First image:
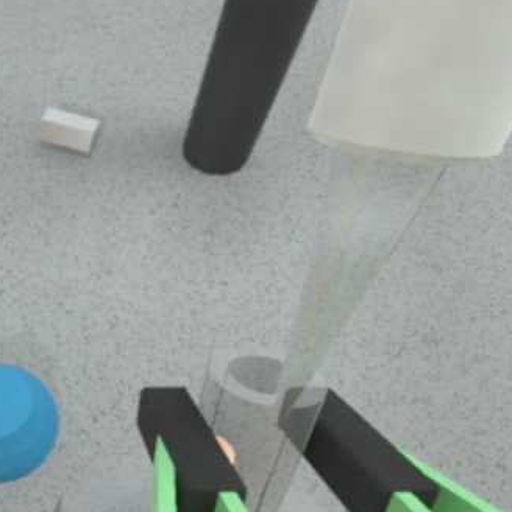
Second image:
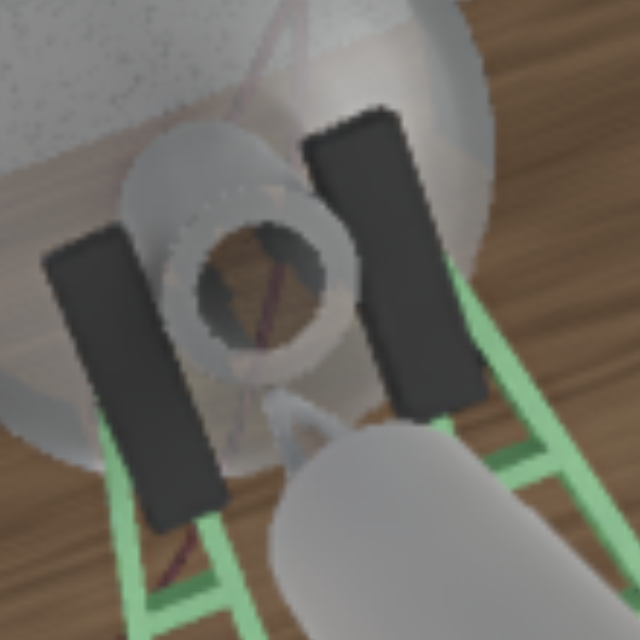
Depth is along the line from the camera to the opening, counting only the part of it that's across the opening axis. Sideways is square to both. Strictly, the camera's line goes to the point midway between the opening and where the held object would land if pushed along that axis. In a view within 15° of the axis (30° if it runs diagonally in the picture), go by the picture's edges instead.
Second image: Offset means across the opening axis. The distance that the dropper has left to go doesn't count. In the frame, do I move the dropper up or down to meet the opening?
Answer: up

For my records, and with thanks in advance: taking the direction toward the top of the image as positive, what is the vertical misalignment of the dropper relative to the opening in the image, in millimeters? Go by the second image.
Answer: -10 mm

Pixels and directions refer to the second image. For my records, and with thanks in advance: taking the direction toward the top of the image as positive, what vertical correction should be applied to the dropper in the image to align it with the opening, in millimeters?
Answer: +10 mm

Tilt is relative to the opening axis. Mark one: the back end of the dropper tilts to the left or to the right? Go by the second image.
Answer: right

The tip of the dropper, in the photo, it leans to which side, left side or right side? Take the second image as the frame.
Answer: left

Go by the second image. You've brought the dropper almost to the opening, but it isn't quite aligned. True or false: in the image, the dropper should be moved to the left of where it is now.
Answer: True

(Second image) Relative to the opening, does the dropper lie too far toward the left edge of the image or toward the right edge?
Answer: It lies too far toward the right edge.
